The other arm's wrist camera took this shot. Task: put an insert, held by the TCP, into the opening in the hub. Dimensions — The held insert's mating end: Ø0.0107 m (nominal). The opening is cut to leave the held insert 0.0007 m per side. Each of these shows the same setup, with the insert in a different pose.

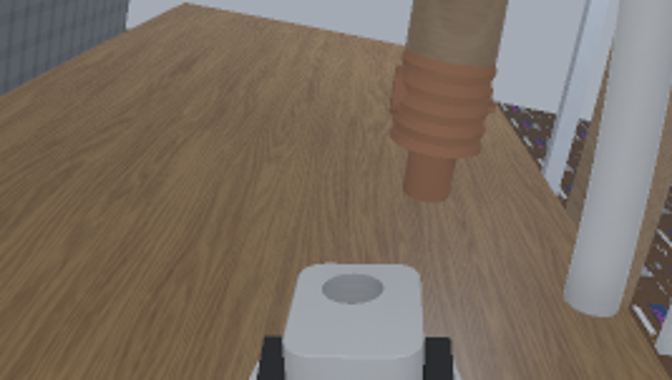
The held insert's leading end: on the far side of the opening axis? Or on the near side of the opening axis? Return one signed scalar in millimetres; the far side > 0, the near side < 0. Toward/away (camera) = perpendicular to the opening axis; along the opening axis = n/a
25.4
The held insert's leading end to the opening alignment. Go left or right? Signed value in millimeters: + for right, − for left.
-15.4
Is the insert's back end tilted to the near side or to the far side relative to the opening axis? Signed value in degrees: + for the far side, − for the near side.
-1
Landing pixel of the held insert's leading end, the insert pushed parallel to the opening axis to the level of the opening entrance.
(425, 232)
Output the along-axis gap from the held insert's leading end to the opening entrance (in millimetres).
9.8 mm

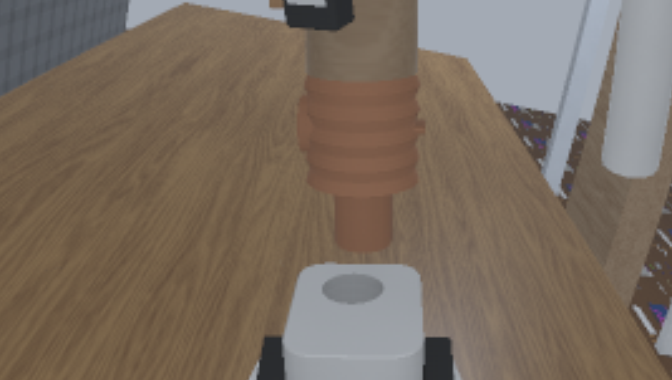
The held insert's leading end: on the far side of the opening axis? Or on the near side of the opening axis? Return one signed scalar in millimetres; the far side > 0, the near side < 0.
-3.1
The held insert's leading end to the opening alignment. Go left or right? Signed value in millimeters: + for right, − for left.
-2.3
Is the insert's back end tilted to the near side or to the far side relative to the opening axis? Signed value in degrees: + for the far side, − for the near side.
4
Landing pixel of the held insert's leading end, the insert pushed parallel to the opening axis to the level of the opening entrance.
(364, 295)
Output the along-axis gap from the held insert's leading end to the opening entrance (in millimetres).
11.7 mm

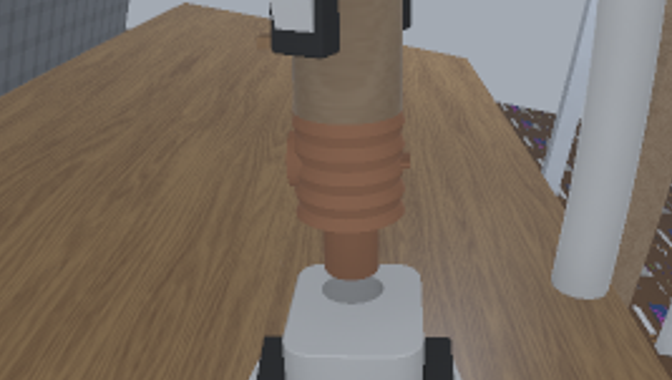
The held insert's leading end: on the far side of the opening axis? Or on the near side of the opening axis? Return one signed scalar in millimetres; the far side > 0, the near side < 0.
0.0
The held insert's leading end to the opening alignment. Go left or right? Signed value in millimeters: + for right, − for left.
0.0
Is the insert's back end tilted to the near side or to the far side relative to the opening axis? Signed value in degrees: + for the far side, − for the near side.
0
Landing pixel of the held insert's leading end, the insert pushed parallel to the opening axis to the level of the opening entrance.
(352, 288)
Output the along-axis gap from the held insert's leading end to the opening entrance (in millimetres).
4.6 mm

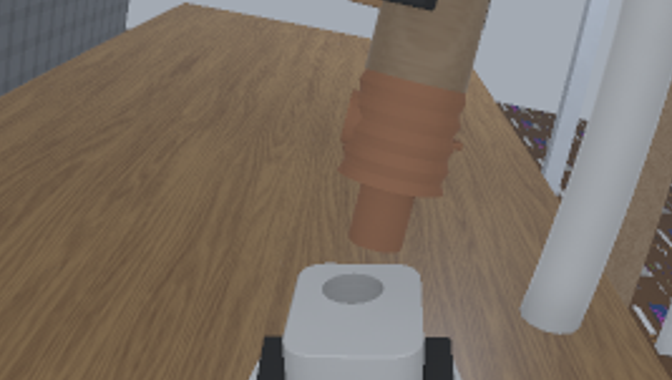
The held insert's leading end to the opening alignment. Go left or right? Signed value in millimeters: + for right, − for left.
-4.4
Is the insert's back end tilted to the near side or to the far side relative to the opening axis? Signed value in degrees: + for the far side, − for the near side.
11
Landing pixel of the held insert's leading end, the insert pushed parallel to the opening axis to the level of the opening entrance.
(375, 288)
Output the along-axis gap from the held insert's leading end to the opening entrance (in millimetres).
9.9 mm

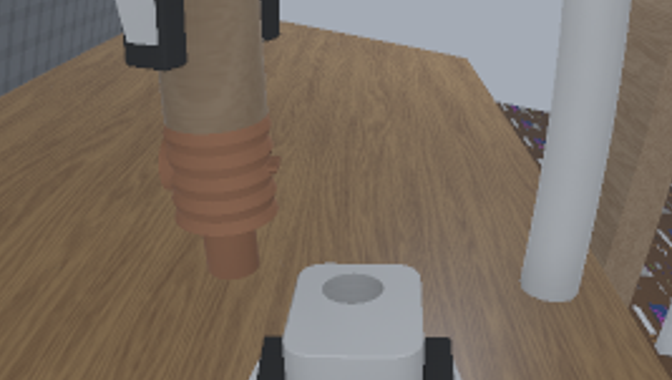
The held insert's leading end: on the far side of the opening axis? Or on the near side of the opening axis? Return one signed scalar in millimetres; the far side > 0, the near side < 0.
6.6
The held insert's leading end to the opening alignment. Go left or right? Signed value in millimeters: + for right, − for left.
23.5
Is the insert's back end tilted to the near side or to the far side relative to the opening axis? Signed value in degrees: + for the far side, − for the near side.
-2
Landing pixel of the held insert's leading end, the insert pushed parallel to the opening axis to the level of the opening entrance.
(235, 279)
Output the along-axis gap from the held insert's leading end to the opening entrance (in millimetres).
2.8 mm

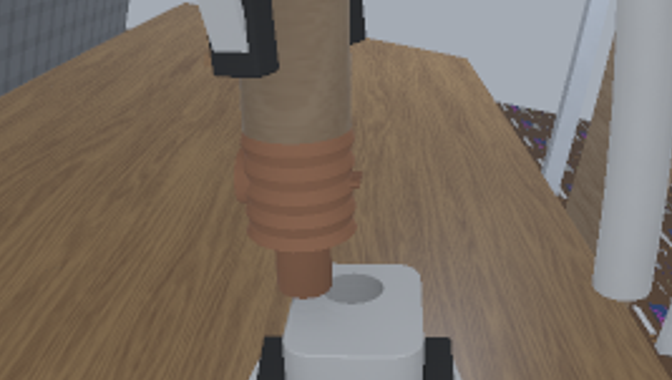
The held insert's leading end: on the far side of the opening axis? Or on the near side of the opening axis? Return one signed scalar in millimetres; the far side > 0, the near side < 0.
-2.2
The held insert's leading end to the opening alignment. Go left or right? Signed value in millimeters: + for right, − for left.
9.3
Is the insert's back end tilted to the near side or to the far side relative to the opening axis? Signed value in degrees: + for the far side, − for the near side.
0
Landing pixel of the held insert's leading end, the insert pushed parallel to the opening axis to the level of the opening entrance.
(305, 295)
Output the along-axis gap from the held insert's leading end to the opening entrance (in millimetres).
2.2 mm

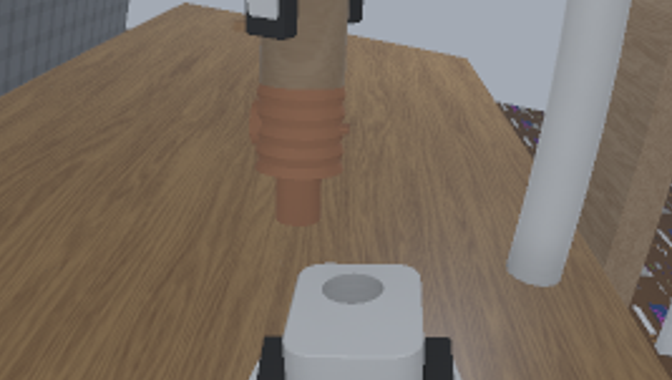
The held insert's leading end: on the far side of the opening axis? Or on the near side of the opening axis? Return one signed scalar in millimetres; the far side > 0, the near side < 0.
32.4
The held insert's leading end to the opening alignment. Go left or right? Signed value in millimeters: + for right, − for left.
11.1
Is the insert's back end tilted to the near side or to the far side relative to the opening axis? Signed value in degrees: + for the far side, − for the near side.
6
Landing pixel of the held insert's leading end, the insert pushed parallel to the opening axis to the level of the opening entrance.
(298, 222)
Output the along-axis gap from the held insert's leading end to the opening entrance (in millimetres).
0.8 mm

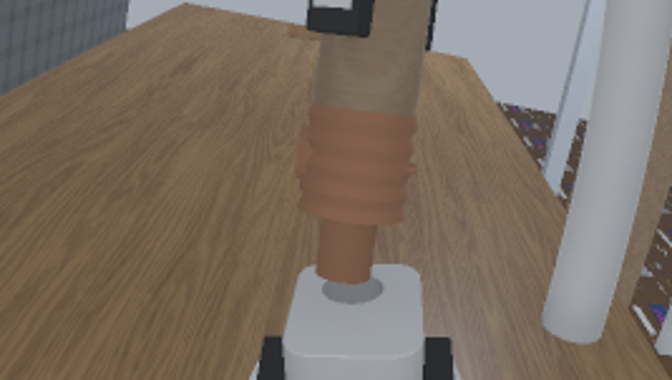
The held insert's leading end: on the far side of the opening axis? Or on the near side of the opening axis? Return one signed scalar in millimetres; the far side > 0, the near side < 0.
-3.1
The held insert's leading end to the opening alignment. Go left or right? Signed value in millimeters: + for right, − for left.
1.9
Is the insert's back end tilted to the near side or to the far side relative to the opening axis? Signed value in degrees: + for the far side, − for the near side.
13
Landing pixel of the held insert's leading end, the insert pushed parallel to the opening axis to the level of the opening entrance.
(343, 296)
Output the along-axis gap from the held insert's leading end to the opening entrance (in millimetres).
4.6 mm
